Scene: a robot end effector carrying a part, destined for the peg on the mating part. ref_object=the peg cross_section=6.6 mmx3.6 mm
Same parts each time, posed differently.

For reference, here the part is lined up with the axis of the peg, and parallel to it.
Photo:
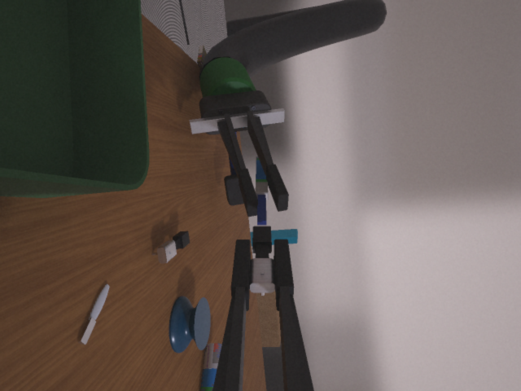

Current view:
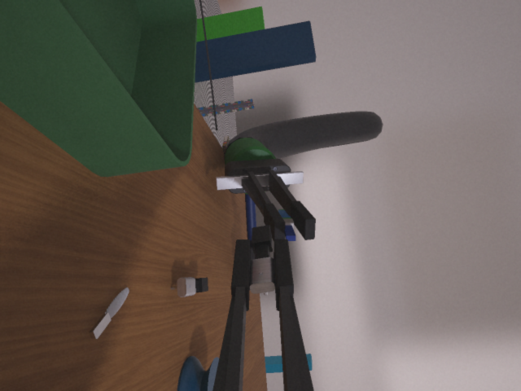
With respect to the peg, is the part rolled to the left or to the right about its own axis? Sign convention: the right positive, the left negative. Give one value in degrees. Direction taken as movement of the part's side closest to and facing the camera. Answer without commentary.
-10

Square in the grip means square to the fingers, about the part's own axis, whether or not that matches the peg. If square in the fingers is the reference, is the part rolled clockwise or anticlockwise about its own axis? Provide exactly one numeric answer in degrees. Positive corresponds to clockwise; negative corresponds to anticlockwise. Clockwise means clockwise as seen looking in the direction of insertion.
-10

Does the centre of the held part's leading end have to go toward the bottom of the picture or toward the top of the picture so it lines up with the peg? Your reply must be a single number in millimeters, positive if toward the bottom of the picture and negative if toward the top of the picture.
6

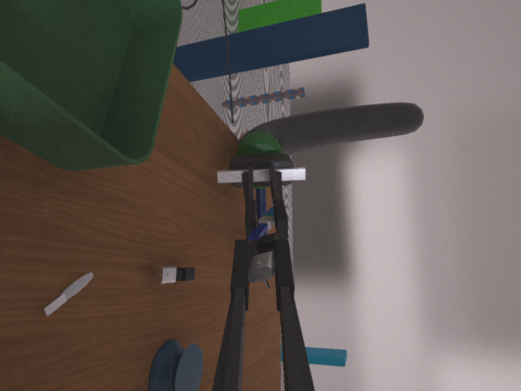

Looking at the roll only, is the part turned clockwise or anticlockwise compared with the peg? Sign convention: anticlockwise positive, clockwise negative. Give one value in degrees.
20

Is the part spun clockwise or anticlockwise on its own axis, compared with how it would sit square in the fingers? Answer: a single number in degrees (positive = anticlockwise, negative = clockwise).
18

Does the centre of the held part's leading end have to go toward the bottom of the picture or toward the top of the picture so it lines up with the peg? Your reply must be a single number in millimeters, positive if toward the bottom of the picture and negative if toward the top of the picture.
-1

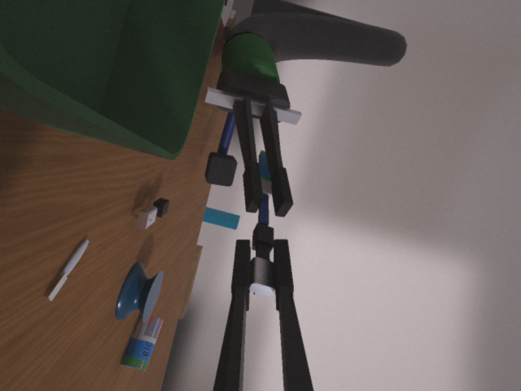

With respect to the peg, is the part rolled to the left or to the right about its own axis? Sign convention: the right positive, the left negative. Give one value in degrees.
0

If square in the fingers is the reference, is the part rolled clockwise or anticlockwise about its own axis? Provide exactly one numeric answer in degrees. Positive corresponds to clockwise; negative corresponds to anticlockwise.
22

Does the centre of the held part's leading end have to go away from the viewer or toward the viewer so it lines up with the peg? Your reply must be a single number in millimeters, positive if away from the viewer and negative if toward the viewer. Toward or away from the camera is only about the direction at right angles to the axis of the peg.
0

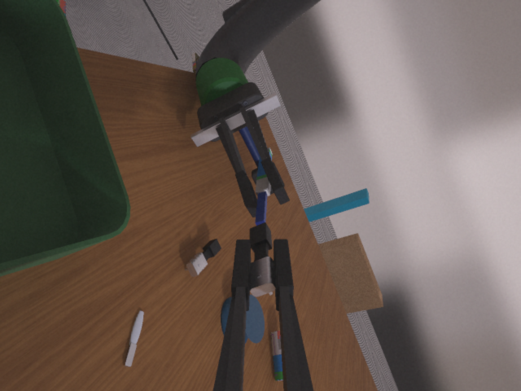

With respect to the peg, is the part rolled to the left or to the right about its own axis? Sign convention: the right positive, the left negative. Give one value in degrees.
-5

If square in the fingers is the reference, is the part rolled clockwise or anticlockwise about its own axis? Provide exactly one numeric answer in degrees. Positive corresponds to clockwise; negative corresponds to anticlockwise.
-26

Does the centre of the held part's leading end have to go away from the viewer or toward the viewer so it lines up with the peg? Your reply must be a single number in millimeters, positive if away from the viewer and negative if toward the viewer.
5
